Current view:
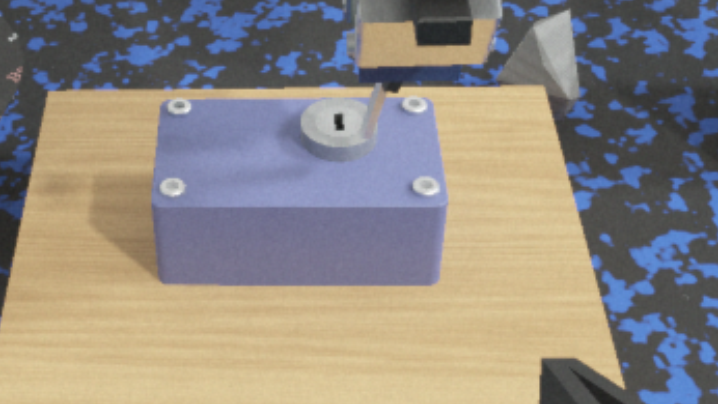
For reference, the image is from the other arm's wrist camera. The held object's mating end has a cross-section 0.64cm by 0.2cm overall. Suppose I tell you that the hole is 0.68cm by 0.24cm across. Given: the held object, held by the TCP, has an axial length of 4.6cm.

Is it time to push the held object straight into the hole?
Not yet. Swing the held object's upper end 10° to the left and 11° away from the viewer, pivoting on its lower end. Shift the held object 6.5 mm to the left and 12.2 mm away from the viewer. Then guide it straight in.
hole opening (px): x=339, y=121
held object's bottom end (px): x=364, y=135
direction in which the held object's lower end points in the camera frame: [-0.10, 0.62, 0.78]
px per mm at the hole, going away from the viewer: 2.4
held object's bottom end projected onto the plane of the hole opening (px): x=363, y=153
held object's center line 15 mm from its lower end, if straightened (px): x=366, y=89
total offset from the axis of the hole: 13.9 mm
